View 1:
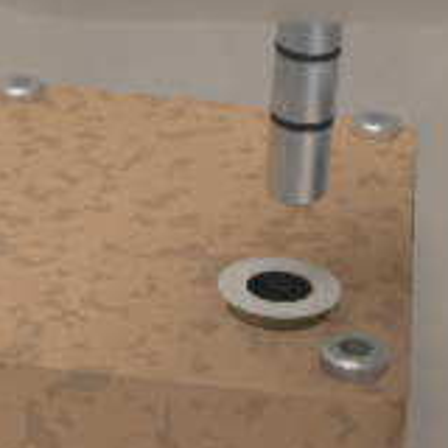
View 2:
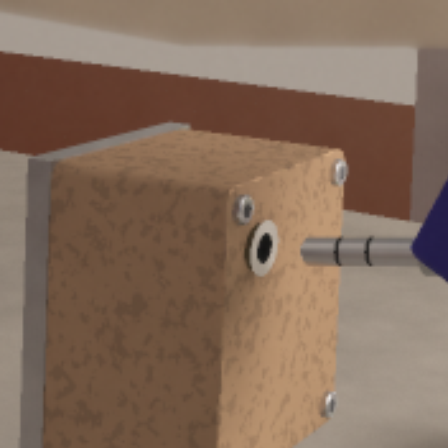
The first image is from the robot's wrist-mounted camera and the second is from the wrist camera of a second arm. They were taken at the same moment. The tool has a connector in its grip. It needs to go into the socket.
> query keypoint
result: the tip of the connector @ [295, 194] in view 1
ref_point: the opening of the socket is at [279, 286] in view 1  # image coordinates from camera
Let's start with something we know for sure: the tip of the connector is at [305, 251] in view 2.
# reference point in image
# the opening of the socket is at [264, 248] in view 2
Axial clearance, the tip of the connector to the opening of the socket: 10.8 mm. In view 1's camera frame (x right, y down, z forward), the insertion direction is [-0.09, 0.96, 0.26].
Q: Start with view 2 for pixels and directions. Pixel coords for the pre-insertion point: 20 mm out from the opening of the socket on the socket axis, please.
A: [343, 261]
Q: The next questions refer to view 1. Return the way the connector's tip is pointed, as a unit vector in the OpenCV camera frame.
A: [-0.09, 0.92, 0.39]
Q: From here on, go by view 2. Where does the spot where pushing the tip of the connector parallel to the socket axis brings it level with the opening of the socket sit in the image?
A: [262, 244]
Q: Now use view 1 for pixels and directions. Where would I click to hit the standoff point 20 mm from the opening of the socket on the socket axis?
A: [295, 104]
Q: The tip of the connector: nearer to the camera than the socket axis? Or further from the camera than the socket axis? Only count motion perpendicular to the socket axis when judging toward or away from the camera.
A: nearer
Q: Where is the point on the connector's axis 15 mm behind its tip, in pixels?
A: [306, 61]
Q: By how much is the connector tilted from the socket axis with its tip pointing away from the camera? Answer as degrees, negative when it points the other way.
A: 8
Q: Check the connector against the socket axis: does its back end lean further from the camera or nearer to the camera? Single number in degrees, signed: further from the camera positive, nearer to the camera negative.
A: -8
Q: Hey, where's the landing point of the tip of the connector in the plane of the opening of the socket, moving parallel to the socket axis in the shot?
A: [286, 292]
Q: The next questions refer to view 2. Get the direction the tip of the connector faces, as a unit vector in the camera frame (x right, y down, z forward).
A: [-0.91, 0.07, 0.40]
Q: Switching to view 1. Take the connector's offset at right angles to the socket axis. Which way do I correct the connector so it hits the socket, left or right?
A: left
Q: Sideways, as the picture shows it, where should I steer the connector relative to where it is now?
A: Further left
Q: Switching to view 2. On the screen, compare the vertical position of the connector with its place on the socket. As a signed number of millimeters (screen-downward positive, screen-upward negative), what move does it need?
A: +1 mm
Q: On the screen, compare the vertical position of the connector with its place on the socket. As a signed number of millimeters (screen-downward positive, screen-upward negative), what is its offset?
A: -1 mm
